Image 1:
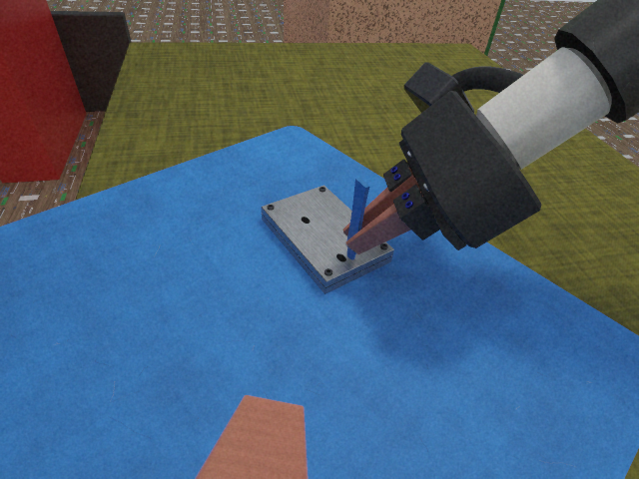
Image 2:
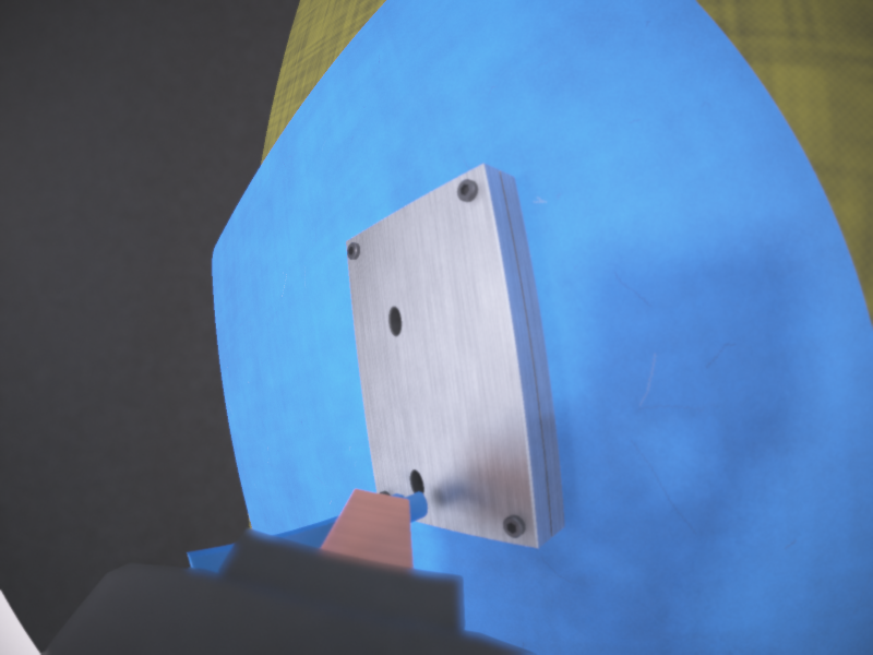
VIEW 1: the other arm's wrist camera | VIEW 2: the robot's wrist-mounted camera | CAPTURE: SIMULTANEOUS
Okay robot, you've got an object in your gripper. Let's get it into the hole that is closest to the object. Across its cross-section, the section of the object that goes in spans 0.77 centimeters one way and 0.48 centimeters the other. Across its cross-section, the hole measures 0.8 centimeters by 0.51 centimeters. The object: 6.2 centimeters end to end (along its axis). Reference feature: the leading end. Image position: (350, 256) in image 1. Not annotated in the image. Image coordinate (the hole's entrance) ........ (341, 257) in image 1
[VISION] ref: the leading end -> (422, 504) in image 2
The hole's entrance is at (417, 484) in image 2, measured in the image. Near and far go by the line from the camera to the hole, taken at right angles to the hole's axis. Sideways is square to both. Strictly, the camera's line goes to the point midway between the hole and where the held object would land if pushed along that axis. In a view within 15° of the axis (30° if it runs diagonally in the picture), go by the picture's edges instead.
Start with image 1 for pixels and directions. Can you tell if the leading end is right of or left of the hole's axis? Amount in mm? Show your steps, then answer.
Leading end at (350, 256), hole at (341, 257)
Gap along the axis ≈ 3.0 mm
Pushed straight in, it lands at (350, 259)
Its miss has a component of 9.2 px right
Scale that way ≈ 1.43 px/mm
Offset = 9.2 / 1.43 = 6.4 mm
Answer: 6.4 mm right
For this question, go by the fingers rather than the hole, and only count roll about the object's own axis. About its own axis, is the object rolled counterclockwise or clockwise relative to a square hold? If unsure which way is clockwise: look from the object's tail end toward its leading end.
counterclockwise
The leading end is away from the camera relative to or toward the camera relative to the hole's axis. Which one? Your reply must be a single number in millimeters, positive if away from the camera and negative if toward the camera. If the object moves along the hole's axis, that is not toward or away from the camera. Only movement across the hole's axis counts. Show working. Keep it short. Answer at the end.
Image 1: leading end at (350, 256), hole at (341, 257)
Image 2: leading end at (422, 504), hole at (417, 484)
Let g be the gap along the axis, d the offset away from image 1's camera, and s the offset to the right in image 1
s ≈ 6.4 mm
In image 1 it looks 1.8 mm out along the axis: 0.71 g + 0.71 d - 0.01 s = 1.8
In image 2 it looks 0.7 mm out along the axis: 0.79 g - 0.54 d - 0.29 s = 0.7
Solving: g = 3.0 mm, d = -0.4 mm
Answer: -0.4
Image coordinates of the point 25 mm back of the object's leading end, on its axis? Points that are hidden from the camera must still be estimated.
(355, 229)
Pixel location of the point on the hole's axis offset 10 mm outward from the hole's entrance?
(342, 247)
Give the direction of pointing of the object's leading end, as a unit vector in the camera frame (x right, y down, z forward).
[-0.07, 0.73, 0.68]
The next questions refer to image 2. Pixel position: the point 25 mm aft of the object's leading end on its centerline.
(345, 533)
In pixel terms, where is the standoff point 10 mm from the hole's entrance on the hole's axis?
(389, 493)
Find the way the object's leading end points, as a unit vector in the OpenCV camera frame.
[0.71, -0.02, 0.71]
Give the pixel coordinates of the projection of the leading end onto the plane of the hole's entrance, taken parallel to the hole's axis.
(430, 501)
